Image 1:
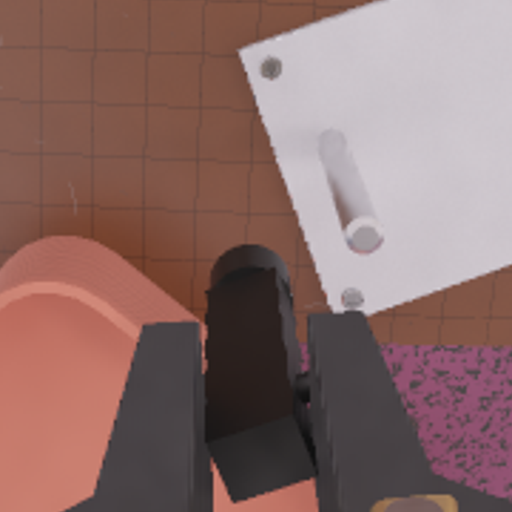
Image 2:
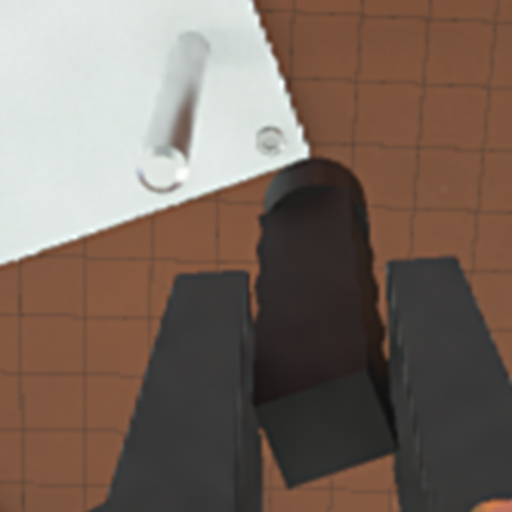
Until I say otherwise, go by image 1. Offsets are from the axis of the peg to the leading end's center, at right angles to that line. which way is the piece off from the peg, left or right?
left
